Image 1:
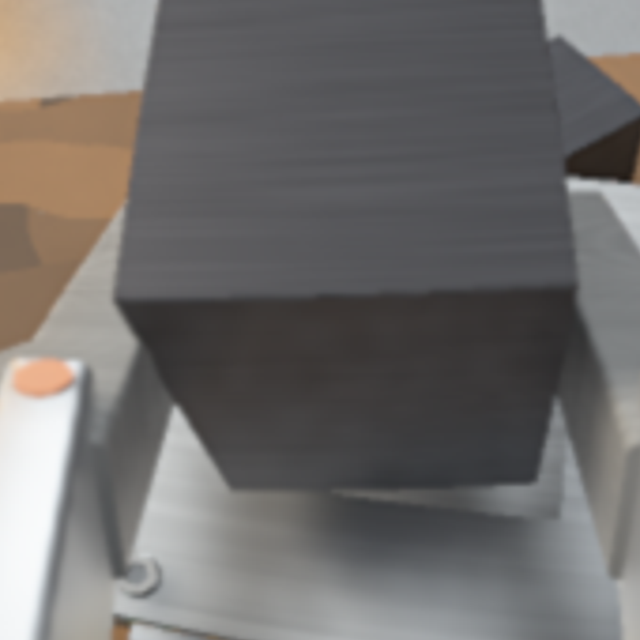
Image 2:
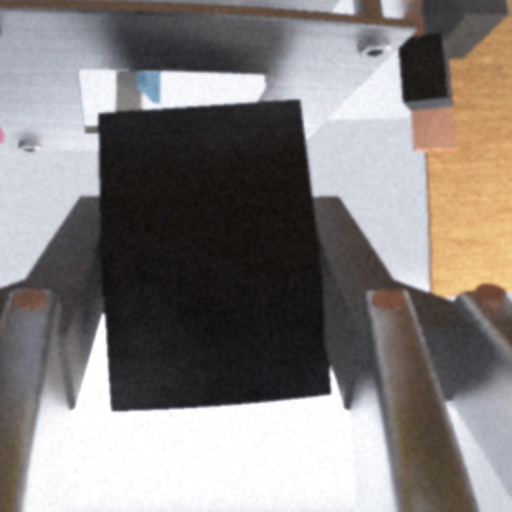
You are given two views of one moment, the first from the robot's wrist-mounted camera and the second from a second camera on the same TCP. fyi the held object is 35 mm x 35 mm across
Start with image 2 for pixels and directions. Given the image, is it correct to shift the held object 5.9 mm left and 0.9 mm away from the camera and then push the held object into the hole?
Not yet. Swing the held object's rear end 2° left, pivoting on its leading end. Turn it 9° clockwise, as seen from its rear end. Then make that move, and guide it straight in.
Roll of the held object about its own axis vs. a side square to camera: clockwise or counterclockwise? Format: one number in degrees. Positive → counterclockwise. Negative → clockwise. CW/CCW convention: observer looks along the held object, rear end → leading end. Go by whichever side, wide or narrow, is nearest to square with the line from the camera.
0
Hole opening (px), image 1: (430, 369)
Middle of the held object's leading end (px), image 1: (382, 353)
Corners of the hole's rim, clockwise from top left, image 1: (316, 232), (580, 262), (560, 520), (261, 481)
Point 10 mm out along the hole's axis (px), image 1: (431, 335)
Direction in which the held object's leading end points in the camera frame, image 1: [0.07, 0.62, 0.78]
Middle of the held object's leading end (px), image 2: (200, 137)
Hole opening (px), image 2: (170, 108)
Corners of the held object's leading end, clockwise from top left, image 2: (97, 112), (300, 98), (278, 156), (124, 166)
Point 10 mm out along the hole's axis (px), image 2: (171, 155)
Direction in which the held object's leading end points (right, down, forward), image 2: [-0.08, -0.94, 0.32]
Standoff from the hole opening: 6.6 mm
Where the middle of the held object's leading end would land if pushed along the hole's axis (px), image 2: (199, 105)
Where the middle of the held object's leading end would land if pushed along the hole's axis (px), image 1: (383, 375)
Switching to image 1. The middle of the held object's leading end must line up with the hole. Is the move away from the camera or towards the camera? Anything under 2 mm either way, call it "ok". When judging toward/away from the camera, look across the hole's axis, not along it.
ok
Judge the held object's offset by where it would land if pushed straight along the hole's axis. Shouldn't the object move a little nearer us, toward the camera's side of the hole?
No
